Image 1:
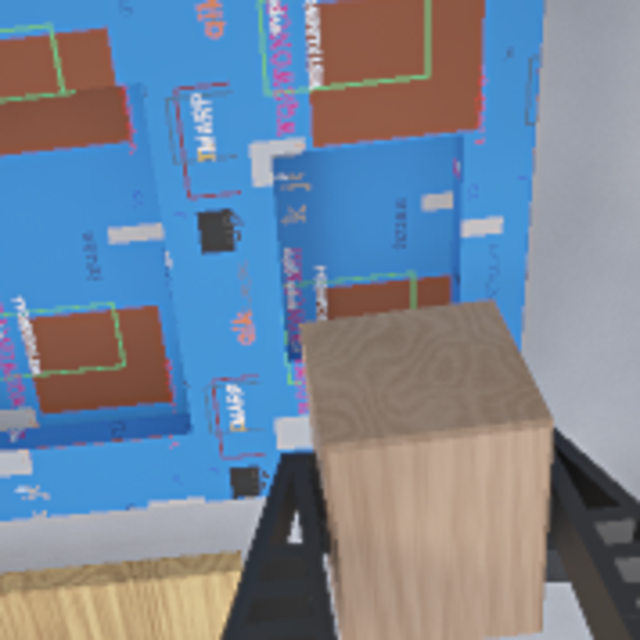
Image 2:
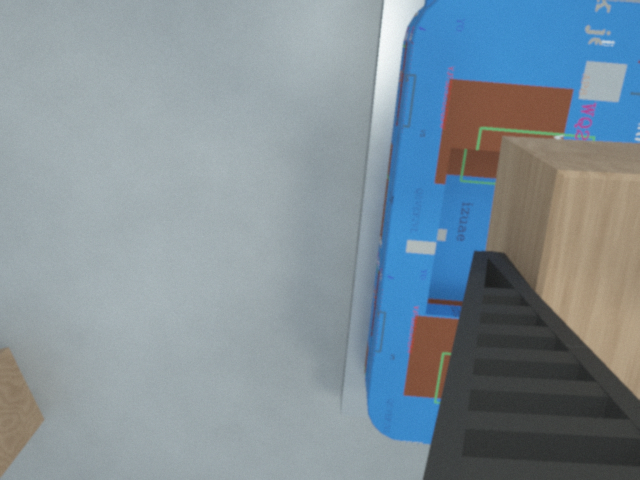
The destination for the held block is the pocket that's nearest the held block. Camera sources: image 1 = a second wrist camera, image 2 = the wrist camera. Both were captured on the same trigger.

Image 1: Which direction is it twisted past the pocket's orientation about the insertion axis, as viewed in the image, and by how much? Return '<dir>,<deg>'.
counterclockwise,1.8
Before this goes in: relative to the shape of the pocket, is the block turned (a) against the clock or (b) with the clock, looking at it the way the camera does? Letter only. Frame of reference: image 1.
a
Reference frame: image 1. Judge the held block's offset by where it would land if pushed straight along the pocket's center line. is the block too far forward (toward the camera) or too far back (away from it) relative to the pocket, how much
too far back, 11.1 mm
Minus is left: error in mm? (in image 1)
-3.4 mm
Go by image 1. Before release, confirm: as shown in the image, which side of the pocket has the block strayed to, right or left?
Left
